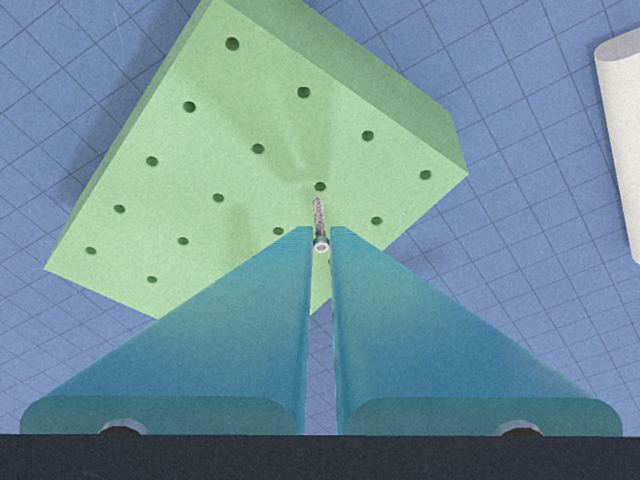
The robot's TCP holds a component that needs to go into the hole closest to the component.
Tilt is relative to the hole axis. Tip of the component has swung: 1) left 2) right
1

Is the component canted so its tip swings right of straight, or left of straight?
Left

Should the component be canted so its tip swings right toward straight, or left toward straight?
Right

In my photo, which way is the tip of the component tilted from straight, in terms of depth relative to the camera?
Toward the camera

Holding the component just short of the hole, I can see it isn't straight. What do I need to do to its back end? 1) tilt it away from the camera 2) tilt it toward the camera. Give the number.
2

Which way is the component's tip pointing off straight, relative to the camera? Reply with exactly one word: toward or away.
toward

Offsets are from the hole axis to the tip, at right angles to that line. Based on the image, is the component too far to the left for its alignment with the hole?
Yes

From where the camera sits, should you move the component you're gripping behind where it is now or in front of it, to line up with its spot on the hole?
Behind
